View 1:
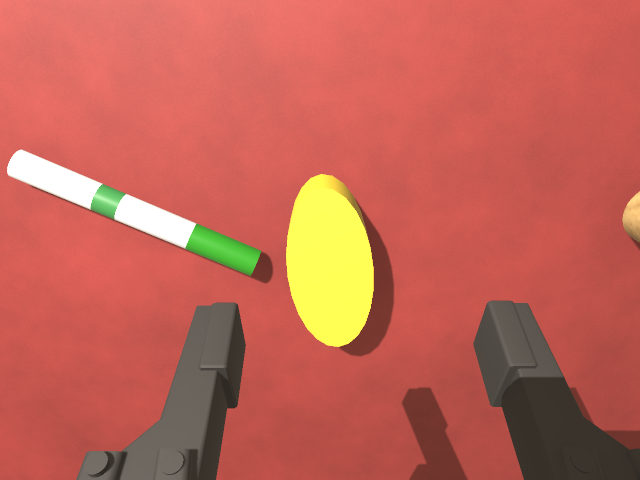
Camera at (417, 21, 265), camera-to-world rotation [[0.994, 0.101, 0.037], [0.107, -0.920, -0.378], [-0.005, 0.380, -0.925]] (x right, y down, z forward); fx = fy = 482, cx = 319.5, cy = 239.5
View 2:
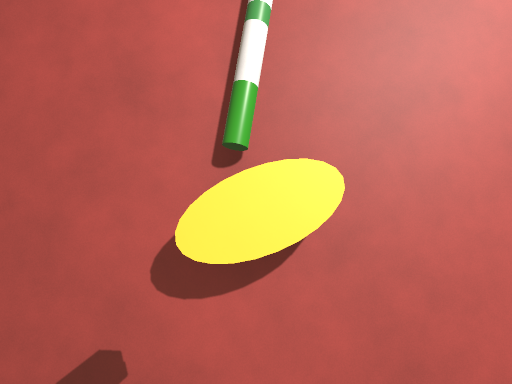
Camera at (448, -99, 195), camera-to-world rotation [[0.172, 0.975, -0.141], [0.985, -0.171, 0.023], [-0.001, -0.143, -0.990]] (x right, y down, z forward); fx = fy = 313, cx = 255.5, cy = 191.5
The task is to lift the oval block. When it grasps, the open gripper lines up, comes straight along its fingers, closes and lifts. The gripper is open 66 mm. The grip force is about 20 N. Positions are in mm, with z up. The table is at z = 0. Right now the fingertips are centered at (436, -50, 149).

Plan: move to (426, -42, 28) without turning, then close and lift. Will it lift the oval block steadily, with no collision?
No.

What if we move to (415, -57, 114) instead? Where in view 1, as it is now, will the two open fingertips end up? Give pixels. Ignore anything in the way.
(198, 280) and (386, 279)

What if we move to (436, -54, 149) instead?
(241, 335) and (476, 334)

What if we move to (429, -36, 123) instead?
(235, 238) and (443, 237)

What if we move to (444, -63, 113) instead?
(278, 302) and (461, 300)
